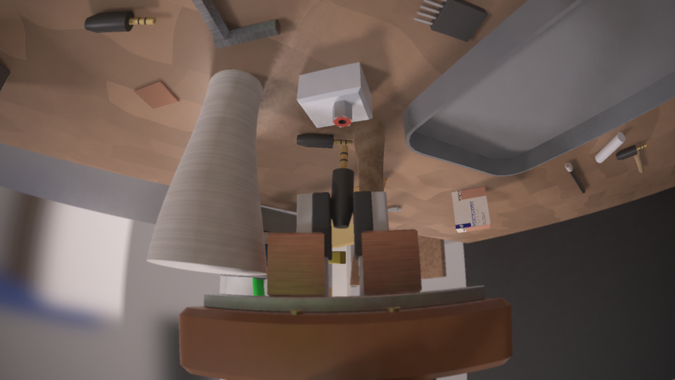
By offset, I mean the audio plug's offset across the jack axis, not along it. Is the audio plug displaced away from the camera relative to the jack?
Yes
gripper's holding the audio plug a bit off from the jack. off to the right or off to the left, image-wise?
to the right
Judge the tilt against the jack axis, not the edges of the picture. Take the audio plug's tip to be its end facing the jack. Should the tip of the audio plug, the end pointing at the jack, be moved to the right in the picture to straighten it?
No
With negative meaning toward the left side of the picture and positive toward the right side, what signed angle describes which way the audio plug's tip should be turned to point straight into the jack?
-2°
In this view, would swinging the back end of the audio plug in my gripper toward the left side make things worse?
Yes
